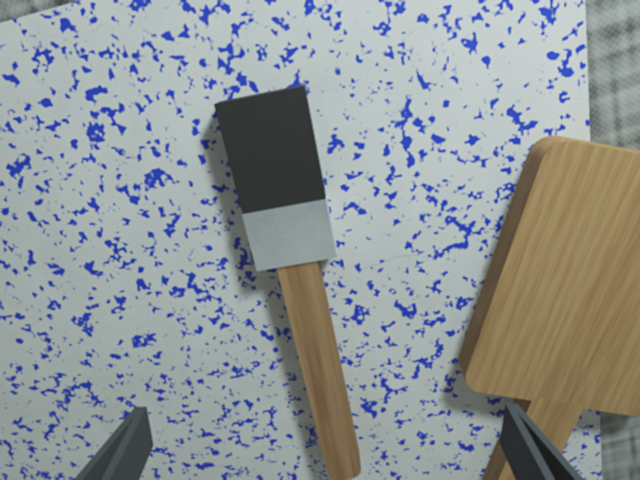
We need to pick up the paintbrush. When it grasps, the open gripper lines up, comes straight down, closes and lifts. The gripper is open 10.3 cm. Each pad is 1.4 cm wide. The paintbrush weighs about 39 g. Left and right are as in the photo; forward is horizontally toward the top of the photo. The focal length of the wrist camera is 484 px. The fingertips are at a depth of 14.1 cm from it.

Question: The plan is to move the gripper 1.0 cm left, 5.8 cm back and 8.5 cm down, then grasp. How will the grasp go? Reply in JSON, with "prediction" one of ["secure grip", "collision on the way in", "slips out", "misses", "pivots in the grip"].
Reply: {"prediction": "secure grip"}

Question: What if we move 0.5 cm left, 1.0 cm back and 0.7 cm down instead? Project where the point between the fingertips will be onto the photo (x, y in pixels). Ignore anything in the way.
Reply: [310, 433]

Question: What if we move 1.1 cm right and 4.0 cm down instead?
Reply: [355, 345]

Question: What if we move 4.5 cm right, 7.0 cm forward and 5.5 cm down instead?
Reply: [456, 150]

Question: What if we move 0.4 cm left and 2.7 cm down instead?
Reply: [314, 367]

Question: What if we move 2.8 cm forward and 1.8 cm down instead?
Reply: [325, 309]

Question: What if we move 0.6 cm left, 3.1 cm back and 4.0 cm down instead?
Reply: [308, 413]

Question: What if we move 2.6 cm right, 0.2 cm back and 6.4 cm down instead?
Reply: [387, 317]
